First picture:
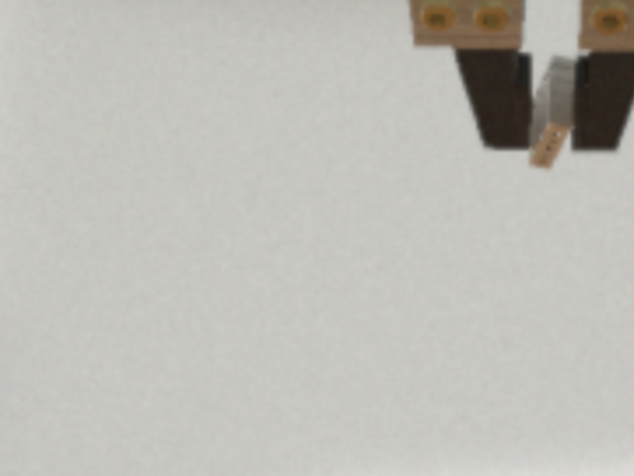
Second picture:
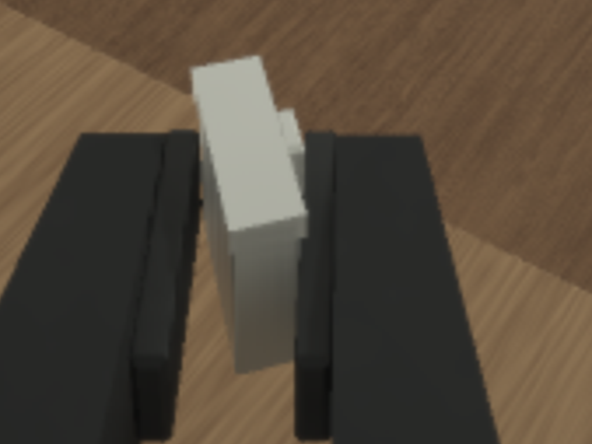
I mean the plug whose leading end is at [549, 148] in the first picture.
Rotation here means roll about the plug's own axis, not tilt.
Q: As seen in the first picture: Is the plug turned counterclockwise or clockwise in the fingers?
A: clockwise
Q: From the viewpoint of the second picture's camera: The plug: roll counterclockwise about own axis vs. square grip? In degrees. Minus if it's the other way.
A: +15.8
